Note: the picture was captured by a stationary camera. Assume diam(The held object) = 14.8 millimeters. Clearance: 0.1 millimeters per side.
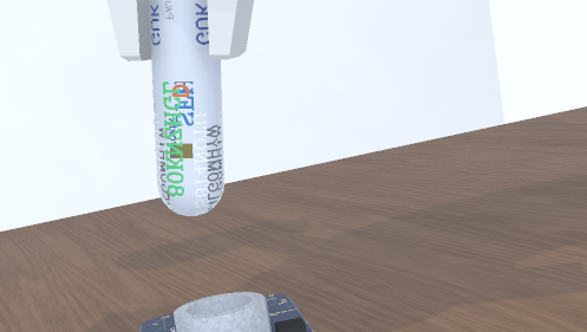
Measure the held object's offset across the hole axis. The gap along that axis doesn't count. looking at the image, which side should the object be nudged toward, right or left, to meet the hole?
right

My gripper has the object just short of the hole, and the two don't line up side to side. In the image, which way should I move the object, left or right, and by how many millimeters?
Right, 2 mm

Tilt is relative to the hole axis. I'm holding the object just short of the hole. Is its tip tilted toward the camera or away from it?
Away from the camera.

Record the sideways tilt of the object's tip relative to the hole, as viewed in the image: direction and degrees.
Left, 8°

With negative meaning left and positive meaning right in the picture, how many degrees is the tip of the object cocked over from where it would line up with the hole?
-8°
